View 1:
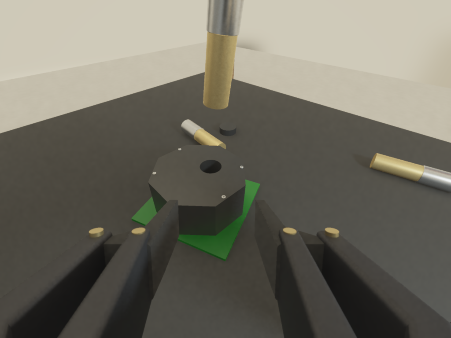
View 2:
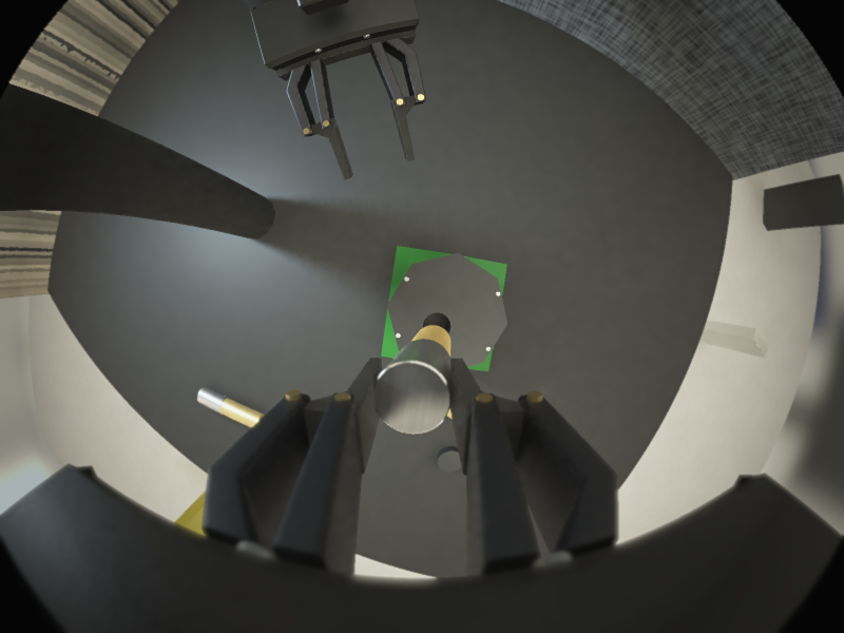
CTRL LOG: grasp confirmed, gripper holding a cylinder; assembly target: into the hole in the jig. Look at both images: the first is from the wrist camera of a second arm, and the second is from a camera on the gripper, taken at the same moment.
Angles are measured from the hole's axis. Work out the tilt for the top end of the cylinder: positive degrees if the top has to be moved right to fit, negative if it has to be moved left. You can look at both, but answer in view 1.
-6°
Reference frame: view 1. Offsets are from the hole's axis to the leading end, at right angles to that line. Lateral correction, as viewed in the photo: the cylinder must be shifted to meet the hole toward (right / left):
Left
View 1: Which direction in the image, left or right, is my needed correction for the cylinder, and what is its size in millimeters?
Left, 6.8 mm
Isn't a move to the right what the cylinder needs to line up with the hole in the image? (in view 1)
No
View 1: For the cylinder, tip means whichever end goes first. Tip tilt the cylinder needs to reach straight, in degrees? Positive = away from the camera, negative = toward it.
-2°
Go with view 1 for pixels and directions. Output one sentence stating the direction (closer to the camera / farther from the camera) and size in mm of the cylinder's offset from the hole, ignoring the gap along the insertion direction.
The cylinder is 2.0 mm closer to the camera.
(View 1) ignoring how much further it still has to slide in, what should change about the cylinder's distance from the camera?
make it farther
